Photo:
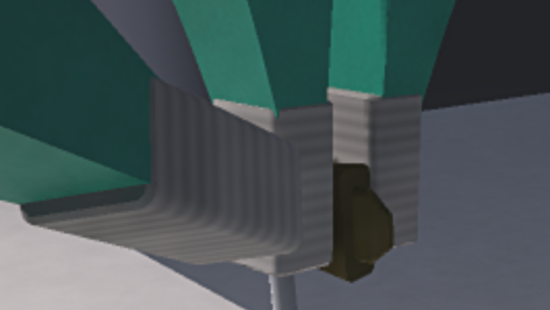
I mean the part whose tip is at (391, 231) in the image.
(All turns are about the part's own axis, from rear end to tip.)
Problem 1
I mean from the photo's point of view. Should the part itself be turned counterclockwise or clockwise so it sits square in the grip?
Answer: Clockwise
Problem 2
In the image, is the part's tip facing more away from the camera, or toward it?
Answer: Toward
